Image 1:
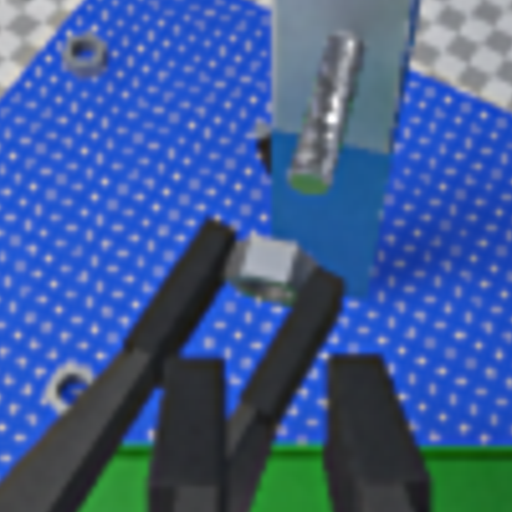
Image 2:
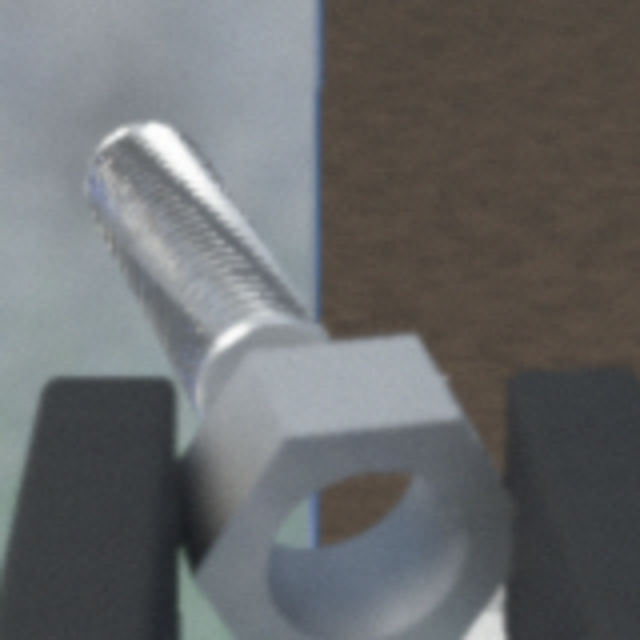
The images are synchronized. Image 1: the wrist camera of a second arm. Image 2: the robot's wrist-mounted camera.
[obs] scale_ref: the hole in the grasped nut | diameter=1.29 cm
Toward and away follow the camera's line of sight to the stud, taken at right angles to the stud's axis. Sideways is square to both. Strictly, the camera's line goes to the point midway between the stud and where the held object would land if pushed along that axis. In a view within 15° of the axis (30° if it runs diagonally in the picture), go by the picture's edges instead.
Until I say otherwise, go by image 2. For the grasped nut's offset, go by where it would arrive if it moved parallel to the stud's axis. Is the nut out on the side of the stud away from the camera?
No
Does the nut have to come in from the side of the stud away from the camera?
No
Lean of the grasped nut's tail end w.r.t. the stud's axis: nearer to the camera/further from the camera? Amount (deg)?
7° further
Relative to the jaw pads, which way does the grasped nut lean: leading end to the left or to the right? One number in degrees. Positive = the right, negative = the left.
-13
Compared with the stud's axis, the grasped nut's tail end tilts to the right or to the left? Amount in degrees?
4° left
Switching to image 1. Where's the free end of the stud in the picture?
(308, 184)
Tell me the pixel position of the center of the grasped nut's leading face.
(276, 252)
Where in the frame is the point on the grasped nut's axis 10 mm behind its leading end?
(265, 289)
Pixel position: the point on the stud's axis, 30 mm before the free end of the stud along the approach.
(281, 283)
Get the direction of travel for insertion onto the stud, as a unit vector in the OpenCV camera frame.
[0.25, -0.84, 0.49]
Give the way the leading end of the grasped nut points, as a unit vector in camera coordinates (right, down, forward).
[0.25, -0.90, 0.37]
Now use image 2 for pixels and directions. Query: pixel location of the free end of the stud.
(270, 389)
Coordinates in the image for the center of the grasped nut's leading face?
(324, 466)
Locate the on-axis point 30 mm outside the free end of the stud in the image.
(385, 580)
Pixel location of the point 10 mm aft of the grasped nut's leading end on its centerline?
(366, 556)
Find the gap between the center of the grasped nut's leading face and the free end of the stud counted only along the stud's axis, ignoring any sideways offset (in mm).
24.8
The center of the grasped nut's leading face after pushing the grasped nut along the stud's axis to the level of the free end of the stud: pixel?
(236, 320)
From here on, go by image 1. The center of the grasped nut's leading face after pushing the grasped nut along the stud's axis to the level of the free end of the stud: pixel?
(299, 170)
